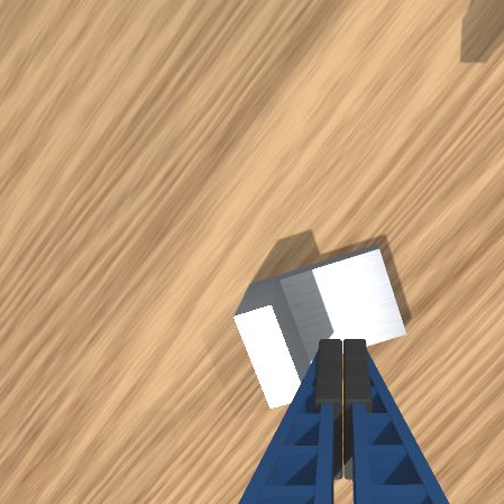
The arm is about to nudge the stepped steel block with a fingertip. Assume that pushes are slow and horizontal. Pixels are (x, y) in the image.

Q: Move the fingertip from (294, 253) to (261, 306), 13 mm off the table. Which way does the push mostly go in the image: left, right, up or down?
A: down

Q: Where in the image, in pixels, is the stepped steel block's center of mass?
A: (303, 323)

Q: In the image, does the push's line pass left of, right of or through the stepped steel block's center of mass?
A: Left of it

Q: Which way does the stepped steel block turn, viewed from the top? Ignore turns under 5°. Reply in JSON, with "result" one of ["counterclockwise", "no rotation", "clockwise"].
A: {"result": "counterclockwise"}
